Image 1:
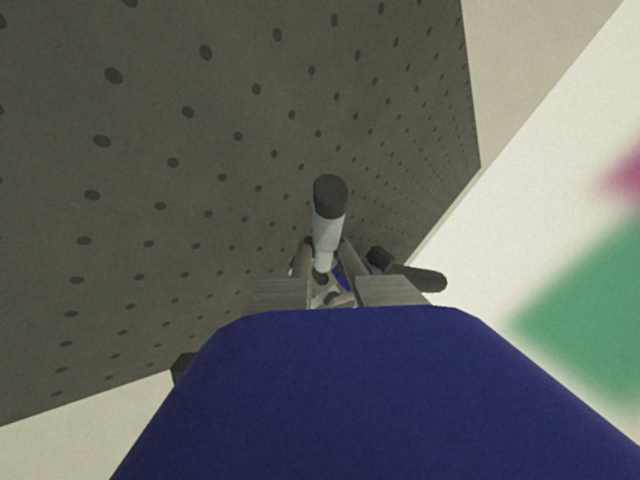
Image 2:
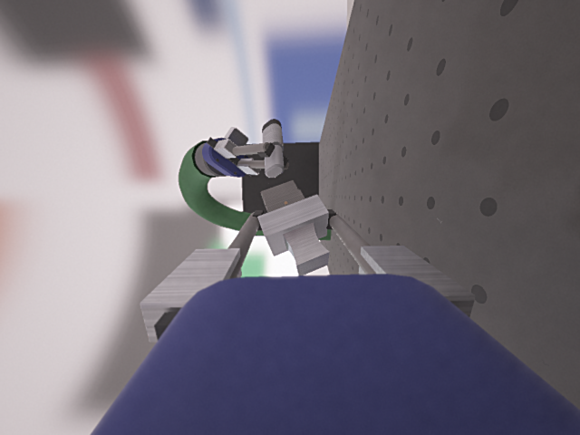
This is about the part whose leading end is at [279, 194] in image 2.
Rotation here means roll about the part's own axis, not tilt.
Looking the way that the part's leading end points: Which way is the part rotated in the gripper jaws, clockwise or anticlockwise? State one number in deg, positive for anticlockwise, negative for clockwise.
7
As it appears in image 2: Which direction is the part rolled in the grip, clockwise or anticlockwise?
anticlockwise
